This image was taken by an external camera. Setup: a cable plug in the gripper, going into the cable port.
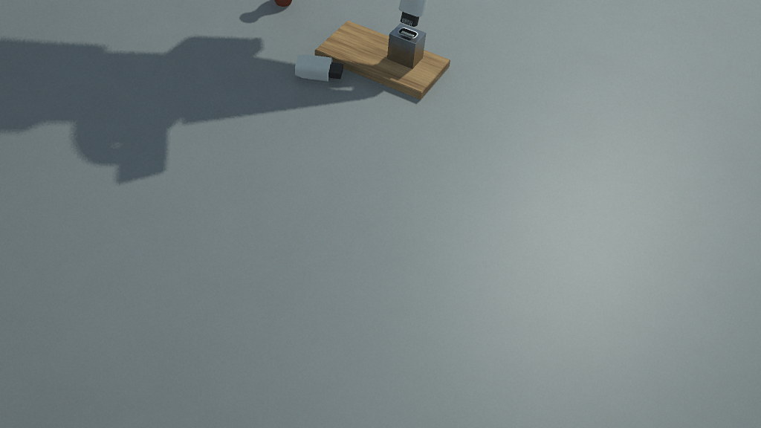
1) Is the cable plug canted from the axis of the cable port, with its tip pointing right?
No

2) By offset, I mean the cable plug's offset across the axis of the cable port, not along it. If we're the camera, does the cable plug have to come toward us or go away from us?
toward us

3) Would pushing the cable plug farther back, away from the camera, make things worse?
Yes

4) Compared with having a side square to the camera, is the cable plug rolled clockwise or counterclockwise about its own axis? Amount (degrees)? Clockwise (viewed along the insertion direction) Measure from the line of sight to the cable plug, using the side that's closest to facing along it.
22° clockwise

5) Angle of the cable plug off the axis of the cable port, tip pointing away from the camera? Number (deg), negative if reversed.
-15

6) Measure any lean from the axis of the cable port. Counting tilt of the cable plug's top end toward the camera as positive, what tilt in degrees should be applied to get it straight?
15°
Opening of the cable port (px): (407, 32)
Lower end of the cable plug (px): (408, 23)
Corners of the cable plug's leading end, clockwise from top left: (399, 21), (403, 19), (418, 25), (414, 27)
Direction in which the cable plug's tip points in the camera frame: [-0.20, 0.82, 0.53]
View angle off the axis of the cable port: 56°
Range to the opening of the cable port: 61.3 cm
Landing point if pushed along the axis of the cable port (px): (408, 29)
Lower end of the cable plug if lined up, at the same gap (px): (408, 26)
